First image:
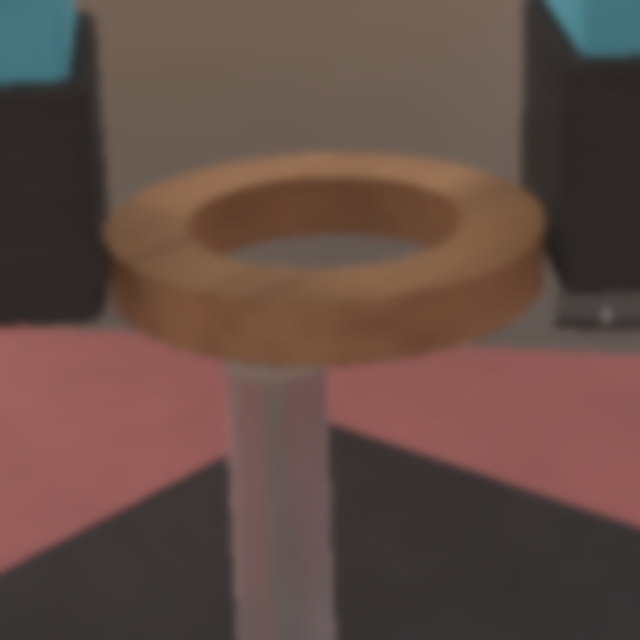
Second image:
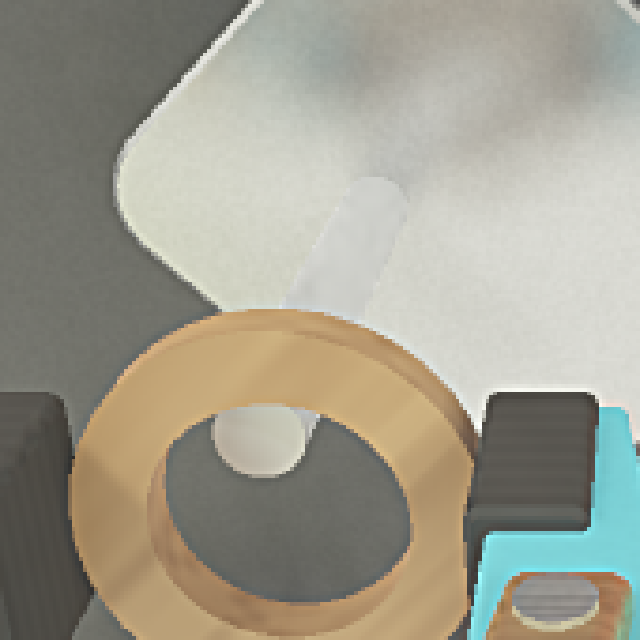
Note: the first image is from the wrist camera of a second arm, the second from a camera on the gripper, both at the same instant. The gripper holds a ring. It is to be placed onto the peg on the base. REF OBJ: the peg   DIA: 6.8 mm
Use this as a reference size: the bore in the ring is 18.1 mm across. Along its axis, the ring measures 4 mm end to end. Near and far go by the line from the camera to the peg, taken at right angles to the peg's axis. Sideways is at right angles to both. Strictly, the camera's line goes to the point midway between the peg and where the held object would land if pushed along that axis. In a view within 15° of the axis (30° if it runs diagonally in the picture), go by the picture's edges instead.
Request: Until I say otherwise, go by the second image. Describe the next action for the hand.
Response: It's lined up and straight, so push it straight on.
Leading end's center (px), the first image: [327, 281]
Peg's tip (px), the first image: [275, 361]
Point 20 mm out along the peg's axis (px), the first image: [263, 74]
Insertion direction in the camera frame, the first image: [0.01, 0.95, 0.32]
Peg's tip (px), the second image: [259, 435]
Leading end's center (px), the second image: [292, 494]
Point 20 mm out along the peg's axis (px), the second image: [186, 578]
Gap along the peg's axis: 6.1 mm
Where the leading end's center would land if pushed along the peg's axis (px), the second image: [309, 454]
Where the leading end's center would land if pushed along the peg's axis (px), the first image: [330, 367]
